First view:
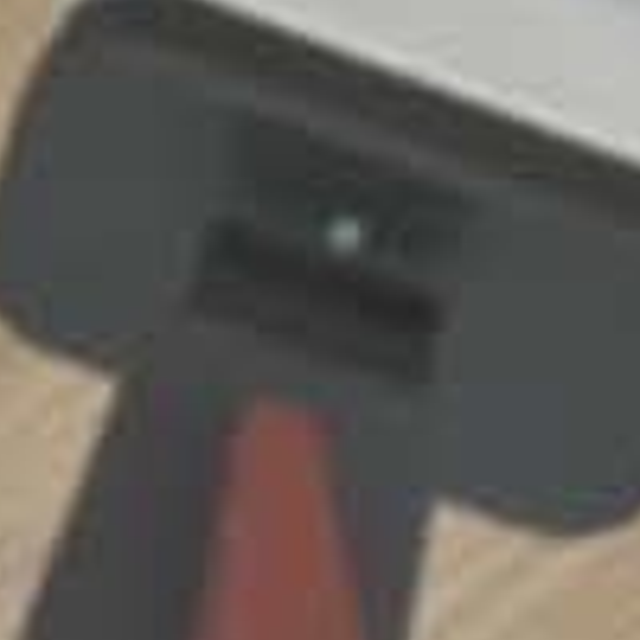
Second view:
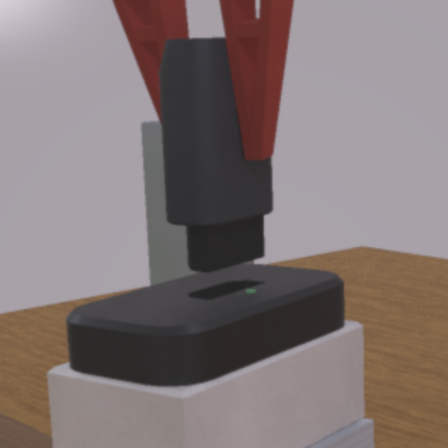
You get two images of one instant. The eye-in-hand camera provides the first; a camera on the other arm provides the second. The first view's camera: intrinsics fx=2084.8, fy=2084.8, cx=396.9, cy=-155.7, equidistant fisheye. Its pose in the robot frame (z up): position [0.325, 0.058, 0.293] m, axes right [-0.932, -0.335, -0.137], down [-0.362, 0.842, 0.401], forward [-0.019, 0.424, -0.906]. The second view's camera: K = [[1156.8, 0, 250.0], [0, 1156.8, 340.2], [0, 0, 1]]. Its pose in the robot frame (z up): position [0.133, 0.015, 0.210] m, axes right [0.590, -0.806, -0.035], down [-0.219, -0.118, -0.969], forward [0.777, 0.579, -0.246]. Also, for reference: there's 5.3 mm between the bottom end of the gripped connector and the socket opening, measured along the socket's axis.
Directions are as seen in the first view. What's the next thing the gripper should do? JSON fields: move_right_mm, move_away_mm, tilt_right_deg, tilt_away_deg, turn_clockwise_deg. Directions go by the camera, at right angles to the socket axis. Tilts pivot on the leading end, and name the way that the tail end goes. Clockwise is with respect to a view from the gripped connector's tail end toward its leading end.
{"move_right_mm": 0.1, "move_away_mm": 0.0, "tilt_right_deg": 0, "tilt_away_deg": 0, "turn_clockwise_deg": 0}
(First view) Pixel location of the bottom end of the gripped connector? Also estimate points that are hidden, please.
[304, 336]
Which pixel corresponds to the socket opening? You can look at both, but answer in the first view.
[317, 297]
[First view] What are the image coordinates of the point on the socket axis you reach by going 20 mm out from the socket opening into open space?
[269, 460]
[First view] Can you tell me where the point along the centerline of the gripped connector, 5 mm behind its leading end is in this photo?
[292, 376]
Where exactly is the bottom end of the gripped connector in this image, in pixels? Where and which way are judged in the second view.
[222, 263]
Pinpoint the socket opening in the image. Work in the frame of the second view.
[223, 289]
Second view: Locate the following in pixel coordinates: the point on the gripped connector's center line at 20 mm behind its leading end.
[218, 164]
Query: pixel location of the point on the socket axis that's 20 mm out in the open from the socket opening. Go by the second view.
[219, 190]
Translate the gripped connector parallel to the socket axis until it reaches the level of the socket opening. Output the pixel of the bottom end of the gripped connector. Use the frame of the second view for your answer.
[223, 289]
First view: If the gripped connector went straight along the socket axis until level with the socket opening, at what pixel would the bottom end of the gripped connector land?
[316, 296]
